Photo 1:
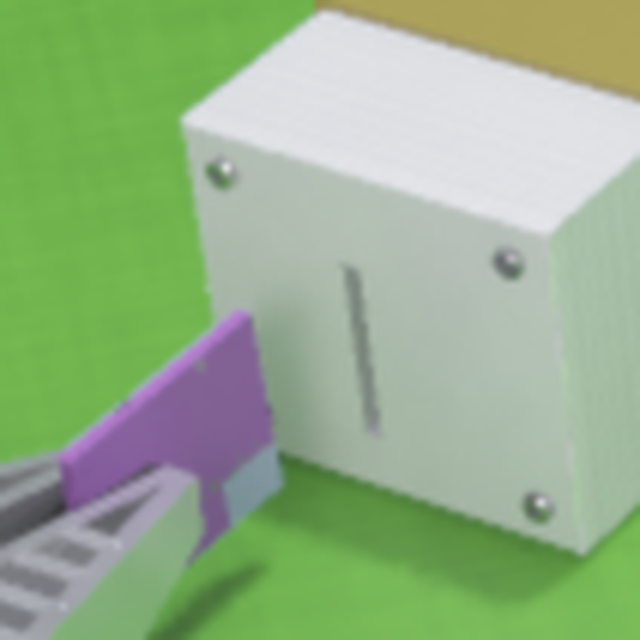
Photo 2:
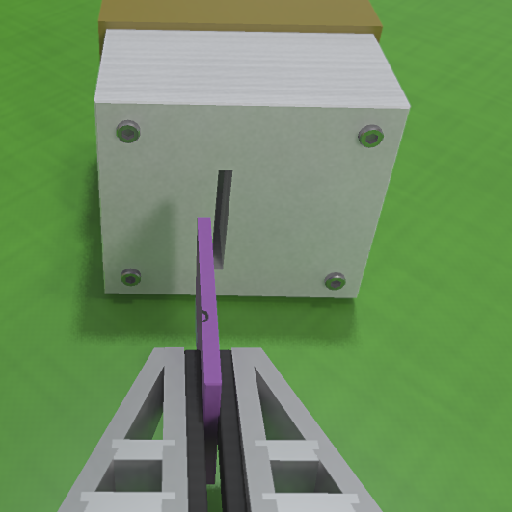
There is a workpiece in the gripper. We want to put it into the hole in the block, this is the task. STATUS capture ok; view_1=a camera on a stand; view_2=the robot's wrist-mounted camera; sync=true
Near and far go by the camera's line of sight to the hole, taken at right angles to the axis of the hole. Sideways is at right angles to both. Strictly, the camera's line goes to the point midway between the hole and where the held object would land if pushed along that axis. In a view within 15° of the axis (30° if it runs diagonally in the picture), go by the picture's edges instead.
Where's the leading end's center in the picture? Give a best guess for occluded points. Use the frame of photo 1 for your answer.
x=261, y=396
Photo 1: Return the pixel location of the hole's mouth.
x=362, y=352
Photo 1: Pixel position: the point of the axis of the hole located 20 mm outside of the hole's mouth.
x=256, y=443
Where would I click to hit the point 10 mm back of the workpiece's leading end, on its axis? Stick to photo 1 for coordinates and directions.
x=206, y=442
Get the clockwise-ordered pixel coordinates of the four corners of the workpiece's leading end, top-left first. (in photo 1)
x=238, y=308, x=252, y=312, x=283, y=483, x=269, y=478
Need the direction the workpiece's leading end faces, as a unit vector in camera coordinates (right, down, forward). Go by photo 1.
[0.44, -0.49, 0.75]
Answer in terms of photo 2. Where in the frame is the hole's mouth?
x=220, y=223
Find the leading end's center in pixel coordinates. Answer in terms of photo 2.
x=202, y=270
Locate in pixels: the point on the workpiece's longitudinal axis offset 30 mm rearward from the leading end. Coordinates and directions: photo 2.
x=209, y=425
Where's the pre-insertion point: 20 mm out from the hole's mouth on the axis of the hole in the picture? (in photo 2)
x=227, y=302
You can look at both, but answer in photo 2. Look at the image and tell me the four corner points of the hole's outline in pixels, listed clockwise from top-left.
x=218, y=170, x=232, y=170, x=222, y=269, x=210, y=269
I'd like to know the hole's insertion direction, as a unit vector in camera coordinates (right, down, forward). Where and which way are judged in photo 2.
[0.02, -0.63, 0.78]
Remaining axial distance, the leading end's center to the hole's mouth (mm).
13.8 mm
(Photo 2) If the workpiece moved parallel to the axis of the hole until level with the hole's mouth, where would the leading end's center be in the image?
x=199, y=217
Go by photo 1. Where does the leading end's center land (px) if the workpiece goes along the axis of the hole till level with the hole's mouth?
x=334, y=334
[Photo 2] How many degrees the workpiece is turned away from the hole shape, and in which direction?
2° counterclockwise
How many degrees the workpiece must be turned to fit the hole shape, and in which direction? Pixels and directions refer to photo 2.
2° clockwise
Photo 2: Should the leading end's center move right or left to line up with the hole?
right
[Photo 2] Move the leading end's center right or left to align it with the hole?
right
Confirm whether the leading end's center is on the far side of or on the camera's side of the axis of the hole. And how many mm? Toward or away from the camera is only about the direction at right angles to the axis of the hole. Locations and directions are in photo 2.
camera's side, 1.6 mm
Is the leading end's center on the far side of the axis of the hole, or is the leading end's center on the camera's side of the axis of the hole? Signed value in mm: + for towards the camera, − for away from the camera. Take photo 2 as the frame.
+1.6
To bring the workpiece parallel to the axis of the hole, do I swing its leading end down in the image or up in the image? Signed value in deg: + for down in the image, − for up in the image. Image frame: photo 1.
0
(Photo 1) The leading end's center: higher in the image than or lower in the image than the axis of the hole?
higher
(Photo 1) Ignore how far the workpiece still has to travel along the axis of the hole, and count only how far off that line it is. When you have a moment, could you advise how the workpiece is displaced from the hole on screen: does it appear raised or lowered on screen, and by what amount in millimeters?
Raised, 3.7 mm
